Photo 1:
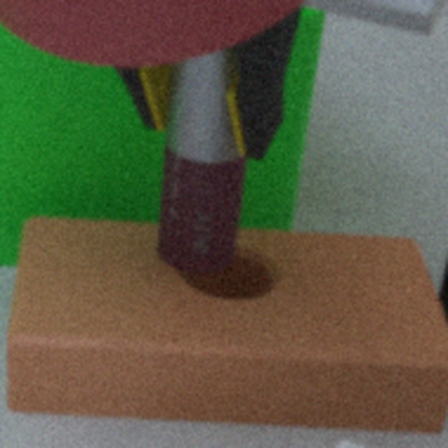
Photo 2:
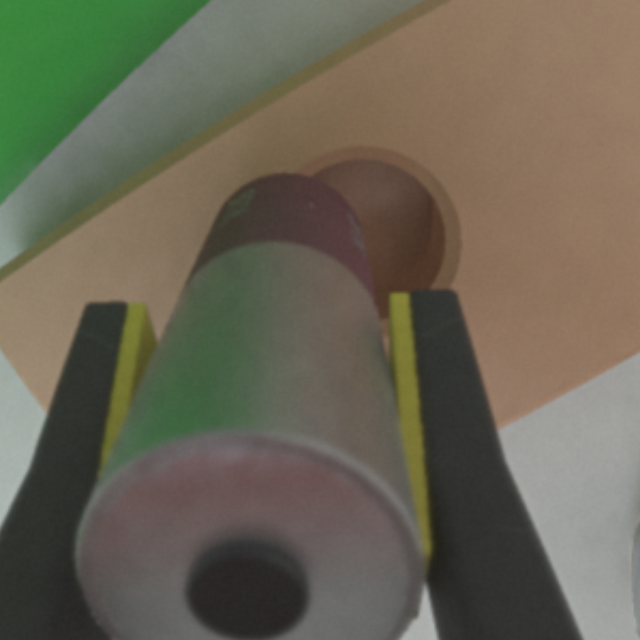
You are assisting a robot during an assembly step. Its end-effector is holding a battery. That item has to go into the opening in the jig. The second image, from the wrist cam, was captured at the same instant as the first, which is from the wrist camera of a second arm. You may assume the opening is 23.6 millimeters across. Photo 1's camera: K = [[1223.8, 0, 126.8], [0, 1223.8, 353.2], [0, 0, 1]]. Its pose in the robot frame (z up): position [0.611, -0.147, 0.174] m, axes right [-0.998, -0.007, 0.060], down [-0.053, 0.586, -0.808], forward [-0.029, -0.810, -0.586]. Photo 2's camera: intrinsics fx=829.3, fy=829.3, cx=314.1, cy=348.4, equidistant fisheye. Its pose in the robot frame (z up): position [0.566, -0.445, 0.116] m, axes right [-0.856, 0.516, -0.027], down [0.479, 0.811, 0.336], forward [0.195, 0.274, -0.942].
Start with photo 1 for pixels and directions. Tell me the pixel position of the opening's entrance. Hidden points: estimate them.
(229, 271)

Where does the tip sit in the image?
(196, 251)

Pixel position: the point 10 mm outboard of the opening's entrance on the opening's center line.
(233, 238)

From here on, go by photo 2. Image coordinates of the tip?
(286, 247)

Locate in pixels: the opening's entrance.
(362, 245)

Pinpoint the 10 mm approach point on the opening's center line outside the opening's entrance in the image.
(365, 262)

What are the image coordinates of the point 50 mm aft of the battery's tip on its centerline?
(265, 425)

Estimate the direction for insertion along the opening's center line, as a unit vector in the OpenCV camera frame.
[0.03, -0.34, 0.94]

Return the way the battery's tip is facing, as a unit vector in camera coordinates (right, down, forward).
[0.00, -0.40, 0.92]

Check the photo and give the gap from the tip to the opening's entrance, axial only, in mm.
2.3 mm

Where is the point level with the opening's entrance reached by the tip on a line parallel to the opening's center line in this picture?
(287, 244)

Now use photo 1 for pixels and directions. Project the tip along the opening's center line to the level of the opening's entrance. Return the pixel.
(195, 258)

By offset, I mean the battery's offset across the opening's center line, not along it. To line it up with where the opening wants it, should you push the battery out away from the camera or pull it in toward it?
Pull in

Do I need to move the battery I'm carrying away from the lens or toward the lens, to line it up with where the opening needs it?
I need to move it toward the lens.

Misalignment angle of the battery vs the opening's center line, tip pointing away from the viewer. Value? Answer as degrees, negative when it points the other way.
4

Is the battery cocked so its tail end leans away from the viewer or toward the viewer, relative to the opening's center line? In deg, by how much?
Toward, 4°

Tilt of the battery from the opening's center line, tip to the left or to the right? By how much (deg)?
0°

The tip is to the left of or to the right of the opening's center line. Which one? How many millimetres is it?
Left, 9.4 mm
